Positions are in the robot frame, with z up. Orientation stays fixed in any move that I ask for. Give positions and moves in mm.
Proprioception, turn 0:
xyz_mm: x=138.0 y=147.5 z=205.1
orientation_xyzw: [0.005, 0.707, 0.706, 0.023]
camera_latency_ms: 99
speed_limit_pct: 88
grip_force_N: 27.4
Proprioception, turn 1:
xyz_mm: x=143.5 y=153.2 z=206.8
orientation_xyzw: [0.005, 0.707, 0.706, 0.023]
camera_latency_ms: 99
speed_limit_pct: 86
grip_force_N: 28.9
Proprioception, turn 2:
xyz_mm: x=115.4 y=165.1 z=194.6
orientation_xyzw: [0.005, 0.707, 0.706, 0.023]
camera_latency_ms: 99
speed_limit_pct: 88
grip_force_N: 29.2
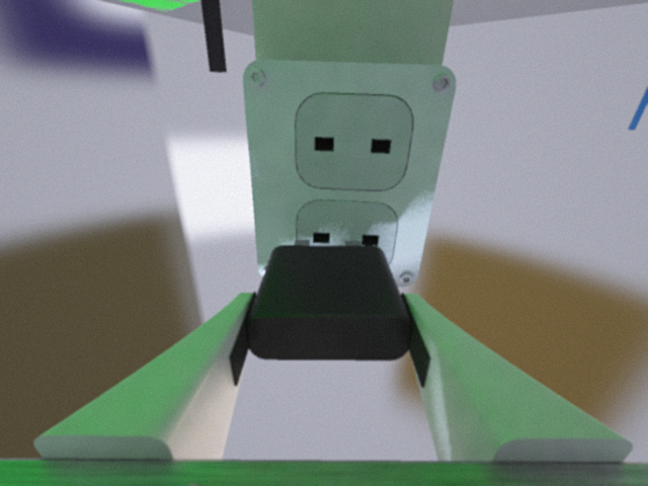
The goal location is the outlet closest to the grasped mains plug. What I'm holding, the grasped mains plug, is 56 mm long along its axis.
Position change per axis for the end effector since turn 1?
x=-28.1 y=11.9 z=-12.2
